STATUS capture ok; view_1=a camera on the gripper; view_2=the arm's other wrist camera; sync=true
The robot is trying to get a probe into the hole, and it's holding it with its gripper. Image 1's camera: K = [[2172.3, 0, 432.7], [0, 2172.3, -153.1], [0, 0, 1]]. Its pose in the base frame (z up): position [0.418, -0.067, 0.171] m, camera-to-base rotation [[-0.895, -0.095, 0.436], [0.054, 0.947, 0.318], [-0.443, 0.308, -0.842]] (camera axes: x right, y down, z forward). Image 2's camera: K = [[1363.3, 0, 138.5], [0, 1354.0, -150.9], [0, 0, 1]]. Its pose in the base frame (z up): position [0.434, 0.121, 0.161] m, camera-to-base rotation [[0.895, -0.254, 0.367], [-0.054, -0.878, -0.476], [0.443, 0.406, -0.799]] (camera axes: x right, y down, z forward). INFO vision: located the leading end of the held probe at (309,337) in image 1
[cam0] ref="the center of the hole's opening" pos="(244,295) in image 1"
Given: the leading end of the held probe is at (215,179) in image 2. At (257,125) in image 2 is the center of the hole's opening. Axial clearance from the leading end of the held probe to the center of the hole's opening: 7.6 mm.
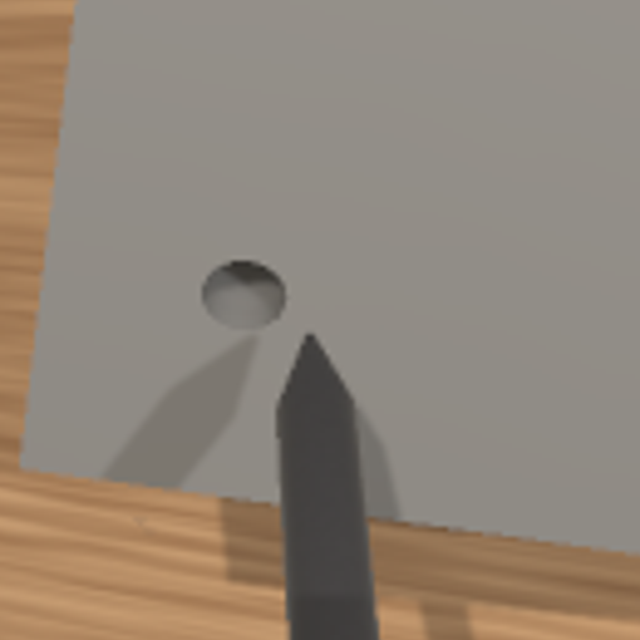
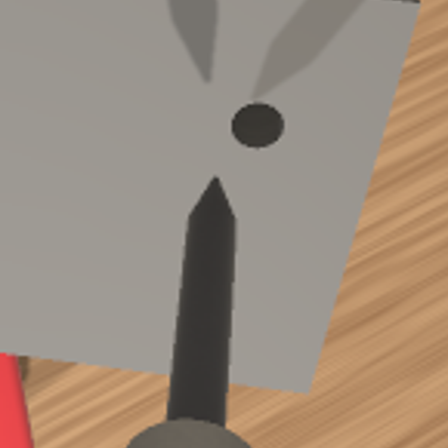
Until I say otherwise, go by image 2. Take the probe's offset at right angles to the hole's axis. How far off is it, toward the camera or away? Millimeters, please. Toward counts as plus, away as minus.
-1.4 mm

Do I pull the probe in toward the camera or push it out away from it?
Pull it in toward the camera, 1.4 mm.

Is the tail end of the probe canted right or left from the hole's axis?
Left

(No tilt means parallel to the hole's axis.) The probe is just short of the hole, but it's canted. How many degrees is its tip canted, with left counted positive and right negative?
-6°

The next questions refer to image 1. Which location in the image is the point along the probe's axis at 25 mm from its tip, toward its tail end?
(330,597)

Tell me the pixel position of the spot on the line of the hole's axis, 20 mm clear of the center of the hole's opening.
(219,482)

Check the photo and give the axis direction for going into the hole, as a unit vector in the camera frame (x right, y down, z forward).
[0.00, -0.42, 0.91]

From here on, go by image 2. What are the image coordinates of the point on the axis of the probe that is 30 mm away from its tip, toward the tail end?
(199,372)

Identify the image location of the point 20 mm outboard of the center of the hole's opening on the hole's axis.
(273,233)

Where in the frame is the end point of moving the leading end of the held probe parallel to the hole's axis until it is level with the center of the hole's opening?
(212,141)

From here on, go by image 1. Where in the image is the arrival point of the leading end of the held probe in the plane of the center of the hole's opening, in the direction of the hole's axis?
(315,272)

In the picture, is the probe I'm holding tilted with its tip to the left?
Yes

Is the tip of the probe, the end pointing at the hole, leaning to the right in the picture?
No
